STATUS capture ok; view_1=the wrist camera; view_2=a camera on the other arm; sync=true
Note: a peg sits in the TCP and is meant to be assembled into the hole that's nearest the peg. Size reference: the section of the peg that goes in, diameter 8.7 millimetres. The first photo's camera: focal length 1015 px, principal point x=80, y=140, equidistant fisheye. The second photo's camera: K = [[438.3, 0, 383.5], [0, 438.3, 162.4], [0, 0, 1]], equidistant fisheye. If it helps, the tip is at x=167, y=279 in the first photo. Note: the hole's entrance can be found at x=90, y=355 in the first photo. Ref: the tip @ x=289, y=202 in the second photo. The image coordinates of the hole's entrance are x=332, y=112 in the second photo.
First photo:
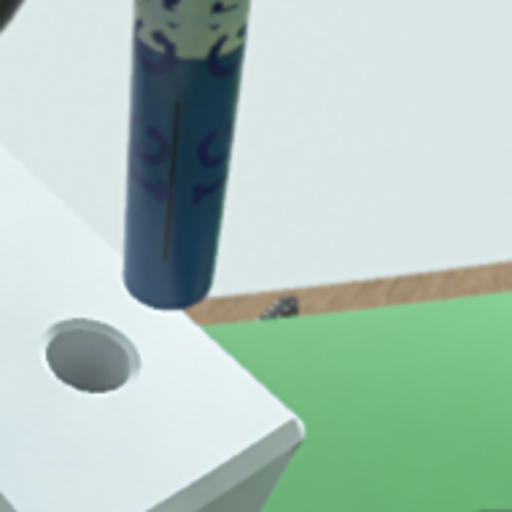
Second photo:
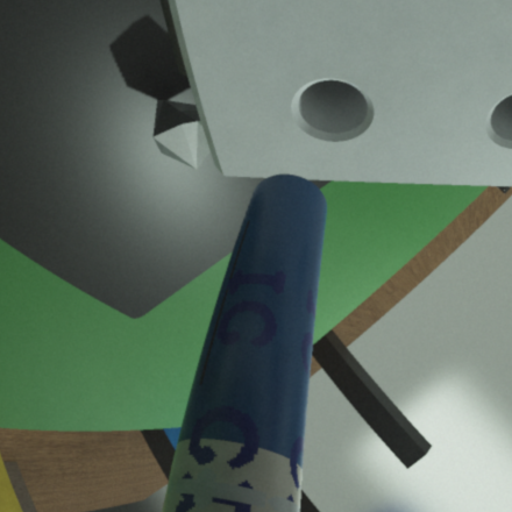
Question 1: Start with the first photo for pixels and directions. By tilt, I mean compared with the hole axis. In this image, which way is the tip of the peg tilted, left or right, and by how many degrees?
Right, 10 degrees

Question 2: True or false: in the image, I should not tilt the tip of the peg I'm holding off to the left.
False

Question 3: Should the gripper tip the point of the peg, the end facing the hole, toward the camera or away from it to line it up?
Toward the camera

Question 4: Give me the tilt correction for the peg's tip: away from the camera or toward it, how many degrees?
Toward the camera, 12°

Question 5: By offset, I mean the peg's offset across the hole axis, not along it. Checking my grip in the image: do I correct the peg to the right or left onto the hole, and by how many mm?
Left, 5 mm
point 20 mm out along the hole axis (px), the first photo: x=140, y=204
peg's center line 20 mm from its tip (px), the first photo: x=182, y=121
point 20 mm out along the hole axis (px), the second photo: x=315, y=245
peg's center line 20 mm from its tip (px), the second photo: x=258, y=349
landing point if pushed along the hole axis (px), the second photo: x=304, y=125
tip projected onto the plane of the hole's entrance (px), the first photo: x=133, y=370
